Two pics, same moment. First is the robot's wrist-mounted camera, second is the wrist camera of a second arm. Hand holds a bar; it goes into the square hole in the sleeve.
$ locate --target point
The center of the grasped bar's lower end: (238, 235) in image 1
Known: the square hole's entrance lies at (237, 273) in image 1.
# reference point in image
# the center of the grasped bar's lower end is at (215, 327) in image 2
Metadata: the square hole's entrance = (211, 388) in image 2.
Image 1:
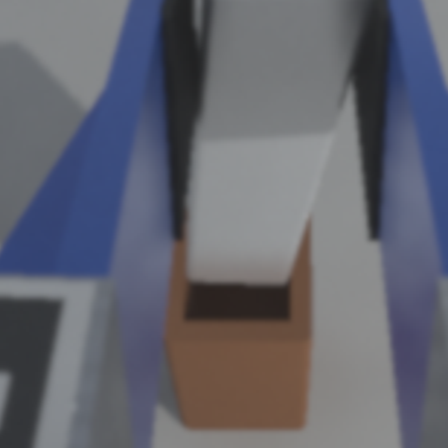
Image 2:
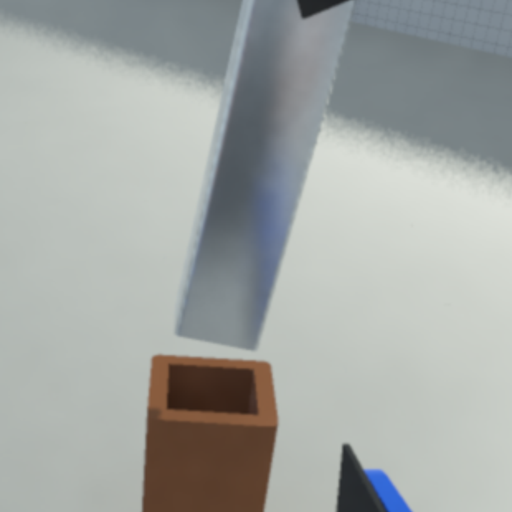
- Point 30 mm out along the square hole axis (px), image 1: (231, 180)
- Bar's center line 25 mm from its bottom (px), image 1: (248, 173)
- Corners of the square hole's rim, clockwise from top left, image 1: (186, 227), (289, 227), (290, 321), (182, 321)
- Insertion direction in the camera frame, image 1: [0.00, 0.66, 0.75]
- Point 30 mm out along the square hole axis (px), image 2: (227, 234)
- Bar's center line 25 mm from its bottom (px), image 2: (250, 187)
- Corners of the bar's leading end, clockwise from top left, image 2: (174, 303), (253, 319), (258, 352), (173, 335)
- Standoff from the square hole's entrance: 13 mm
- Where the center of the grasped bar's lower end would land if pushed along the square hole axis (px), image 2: (209, 387)
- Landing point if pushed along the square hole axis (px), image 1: (240, 270)

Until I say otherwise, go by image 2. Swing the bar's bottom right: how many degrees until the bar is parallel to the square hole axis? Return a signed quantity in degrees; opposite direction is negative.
8

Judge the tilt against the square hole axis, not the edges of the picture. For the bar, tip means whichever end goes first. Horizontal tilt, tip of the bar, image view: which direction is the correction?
Right

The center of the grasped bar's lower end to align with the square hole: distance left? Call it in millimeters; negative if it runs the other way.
-1

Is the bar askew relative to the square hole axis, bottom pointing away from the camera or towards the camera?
Towards

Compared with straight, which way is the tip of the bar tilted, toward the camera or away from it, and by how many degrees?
Toward the camera, 5°
